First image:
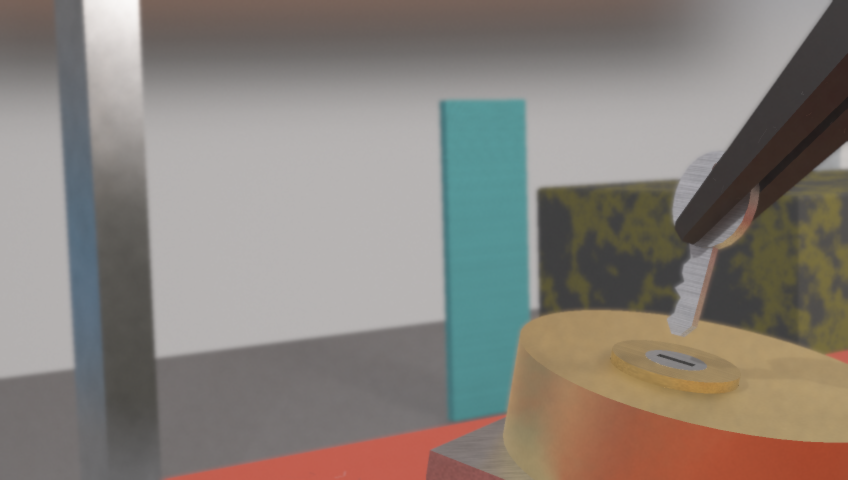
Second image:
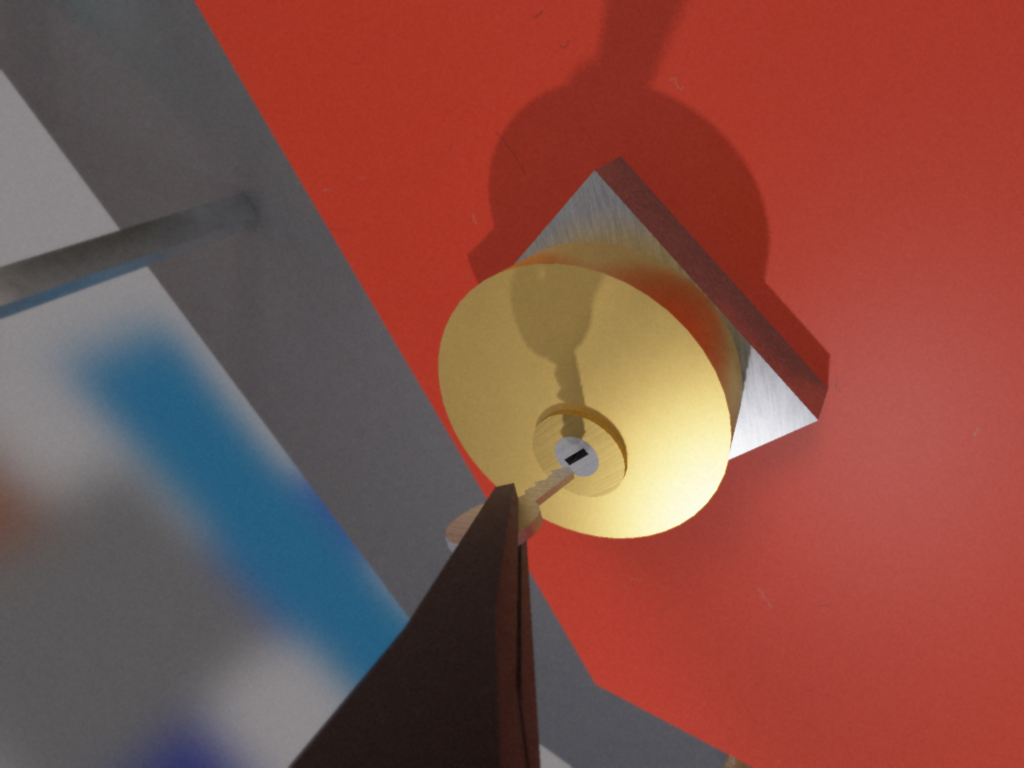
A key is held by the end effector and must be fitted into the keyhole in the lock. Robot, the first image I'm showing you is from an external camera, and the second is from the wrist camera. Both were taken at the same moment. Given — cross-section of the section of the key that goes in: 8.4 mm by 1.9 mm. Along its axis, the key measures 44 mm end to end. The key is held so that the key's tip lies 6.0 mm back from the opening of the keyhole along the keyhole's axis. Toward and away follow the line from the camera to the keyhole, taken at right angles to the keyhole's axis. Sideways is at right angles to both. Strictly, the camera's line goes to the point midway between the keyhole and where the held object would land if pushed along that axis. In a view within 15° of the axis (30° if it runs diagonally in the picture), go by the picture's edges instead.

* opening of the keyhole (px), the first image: x=675, y=360
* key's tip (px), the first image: x=677, y=335
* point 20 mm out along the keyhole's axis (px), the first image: x=692, y=278
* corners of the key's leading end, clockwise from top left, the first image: x=671, y=333, x=676, y=334, x=684, y=337, x=679, y=335
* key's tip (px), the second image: x=567, y=470
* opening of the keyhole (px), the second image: x=576, y=456
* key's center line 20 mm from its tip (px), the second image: x=526, y=501
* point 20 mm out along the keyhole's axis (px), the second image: x=547, y=499
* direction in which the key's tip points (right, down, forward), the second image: [0.64, -0.26, 0.73]
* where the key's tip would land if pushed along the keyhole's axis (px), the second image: x=575, y=458
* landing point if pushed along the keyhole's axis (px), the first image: x=673, y=359

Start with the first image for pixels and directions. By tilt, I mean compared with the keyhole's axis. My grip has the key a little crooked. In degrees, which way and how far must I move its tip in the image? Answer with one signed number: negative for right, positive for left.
-4°

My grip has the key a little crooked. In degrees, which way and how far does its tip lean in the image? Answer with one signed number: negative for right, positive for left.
4°

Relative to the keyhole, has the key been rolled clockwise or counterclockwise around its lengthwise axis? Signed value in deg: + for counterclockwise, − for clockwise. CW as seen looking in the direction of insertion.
-25

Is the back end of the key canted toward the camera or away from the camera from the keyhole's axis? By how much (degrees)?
away, 13 deg

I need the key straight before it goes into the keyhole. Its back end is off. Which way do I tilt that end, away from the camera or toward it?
Toward the camera.

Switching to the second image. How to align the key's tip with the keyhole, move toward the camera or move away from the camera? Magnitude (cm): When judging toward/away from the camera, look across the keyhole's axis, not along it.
toward, 0.07 cm

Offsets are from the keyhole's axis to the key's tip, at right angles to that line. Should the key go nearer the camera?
Yes
